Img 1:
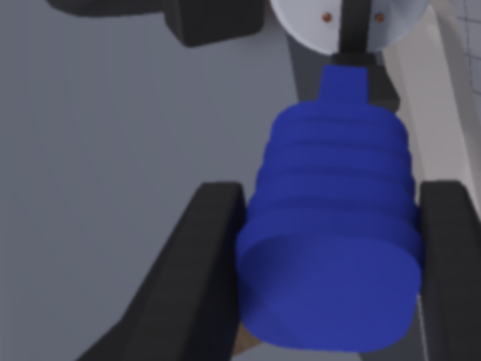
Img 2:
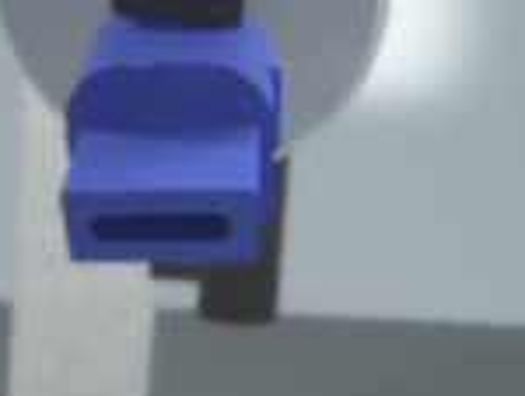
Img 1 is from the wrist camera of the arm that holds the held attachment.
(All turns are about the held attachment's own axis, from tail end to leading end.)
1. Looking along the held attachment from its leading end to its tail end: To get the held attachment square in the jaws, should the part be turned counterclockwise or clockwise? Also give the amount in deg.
Clockwise, 6°

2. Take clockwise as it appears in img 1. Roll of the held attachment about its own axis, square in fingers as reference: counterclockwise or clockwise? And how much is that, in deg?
Clockwise, 6°

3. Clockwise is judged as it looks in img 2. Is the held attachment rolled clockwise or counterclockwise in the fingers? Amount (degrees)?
Counterclockwise, 6°
